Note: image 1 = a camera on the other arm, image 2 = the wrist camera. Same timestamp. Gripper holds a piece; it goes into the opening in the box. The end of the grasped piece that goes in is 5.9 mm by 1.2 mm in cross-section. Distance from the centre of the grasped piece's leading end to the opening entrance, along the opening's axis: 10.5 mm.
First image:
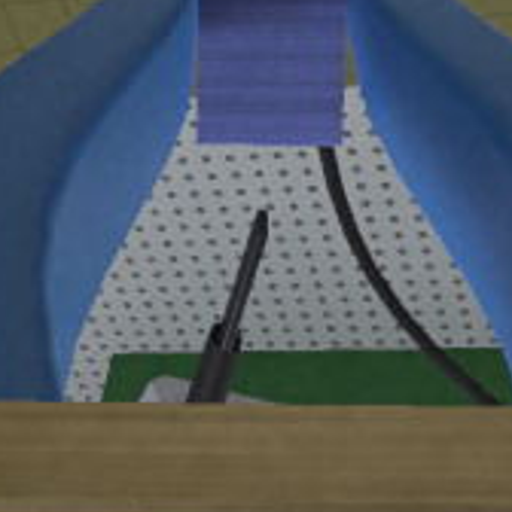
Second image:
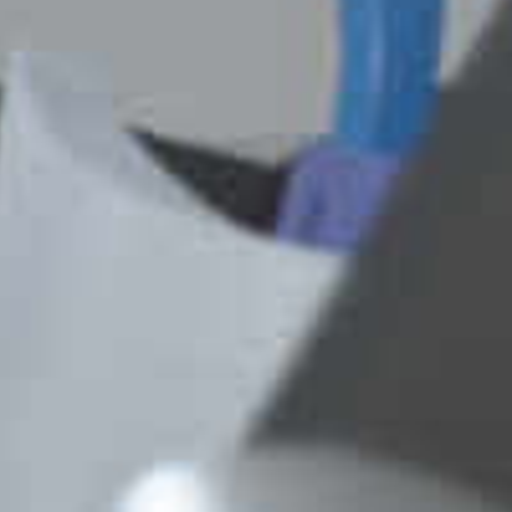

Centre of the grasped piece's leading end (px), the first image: [263, 221]
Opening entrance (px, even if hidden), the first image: [245, 115]
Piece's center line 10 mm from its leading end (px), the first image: [235, 309]
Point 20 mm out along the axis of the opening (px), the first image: [241, 299]
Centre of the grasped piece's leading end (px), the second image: [260, 190]
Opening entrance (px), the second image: [311, 223]
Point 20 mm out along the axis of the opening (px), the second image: [176, 187]
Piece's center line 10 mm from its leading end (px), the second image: [174, 169]
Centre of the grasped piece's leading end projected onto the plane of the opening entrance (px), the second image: [328, 209]
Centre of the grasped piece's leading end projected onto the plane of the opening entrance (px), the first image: [265, 121]

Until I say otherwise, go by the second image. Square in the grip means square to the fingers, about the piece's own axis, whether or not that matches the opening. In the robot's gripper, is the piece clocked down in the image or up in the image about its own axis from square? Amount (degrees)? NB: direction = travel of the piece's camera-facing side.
21° up

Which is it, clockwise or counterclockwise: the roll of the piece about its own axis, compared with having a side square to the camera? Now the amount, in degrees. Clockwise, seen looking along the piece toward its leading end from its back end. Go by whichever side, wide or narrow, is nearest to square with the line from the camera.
Can't tell exactly from this view: probably between 16° clockwise and 14° counterclockwise. I'd look again from closer, or from another side.

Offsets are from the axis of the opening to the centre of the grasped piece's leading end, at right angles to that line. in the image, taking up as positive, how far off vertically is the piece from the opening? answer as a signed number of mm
+1.9 mm

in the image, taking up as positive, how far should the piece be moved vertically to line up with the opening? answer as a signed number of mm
-1.9 mm

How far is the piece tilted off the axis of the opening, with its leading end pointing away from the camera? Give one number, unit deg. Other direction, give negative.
-16

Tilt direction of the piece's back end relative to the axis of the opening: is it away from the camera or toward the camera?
Away

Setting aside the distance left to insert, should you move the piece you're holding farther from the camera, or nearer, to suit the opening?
Farther

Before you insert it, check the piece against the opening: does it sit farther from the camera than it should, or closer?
Closer

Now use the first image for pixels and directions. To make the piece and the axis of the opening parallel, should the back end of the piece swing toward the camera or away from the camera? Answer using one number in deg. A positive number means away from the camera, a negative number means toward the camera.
0

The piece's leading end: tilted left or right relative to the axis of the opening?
Right

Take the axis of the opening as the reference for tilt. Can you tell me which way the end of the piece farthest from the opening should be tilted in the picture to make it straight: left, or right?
Right
